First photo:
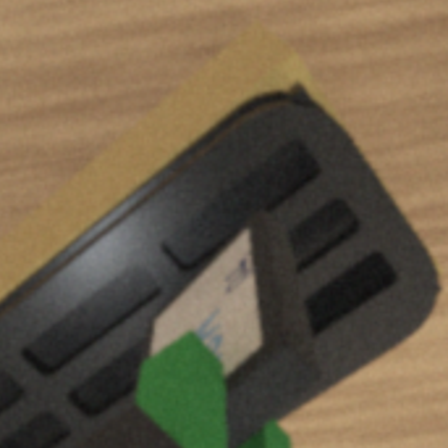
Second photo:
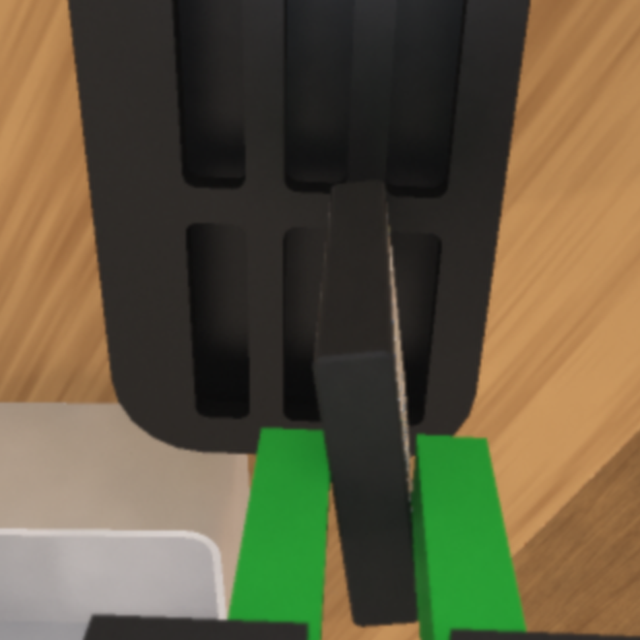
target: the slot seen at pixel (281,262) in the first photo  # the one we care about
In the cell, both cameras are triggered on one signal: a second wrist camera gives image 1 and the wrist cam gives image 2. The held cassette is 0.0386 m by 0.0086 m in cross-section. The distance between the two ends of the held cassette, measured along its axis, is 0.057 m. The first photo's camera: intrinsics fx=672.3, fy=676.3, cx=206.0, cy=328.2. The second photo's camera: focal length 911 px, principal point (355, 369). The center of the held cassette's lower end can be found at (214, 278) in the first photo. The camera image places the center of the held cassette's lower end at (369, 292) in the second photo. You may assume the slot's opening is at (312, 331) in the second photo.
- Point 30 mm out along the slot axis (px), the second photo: (302, 425)
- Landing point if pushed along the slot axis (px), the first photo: (213, 263)
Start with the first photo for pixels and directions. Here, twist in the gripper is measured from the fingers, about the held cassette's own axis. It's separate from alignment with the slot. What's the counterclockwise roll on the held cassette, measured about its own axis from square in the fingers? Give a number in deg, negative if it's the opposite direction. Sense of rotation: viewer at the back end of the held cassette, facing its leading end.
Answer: 9
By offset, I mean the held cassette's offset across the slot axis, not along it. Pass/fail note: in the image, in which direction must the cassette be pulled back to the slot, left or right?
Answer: Right
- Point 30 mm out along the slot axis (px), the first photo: (298, 319)
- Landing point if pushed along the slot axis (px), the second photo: (369, 269)
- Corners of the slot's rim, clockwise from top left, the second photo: (283, 226), (345, 229), (337, 422), (282, 420)
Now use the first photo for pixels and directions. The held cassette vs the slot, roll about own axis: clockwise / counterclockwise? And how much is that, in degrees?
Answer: Counterclockwise, 9°
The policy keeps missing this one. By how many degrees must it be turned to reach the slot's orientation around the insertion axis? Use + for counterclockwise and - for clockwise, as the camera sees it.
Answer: -9°
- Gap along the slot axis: 8.7 mm
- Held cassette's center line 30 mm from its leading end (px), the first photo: (214, 346)
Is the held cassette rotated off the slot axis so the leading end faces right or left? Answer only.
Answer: Right
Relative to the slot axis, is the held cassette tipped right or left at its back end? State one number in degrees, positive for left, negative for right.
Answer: 2
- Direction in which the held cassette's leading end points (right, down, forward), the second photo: [0.01, -0.49, 0.87]
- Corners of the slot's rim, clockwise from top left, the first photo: (201, 294), (339, 193), (364, 227), (227, 324)
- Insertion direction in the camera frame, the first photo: [-0.02, -0.47, 0.88]
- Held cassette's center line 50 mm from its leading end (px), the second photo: (371, 466)
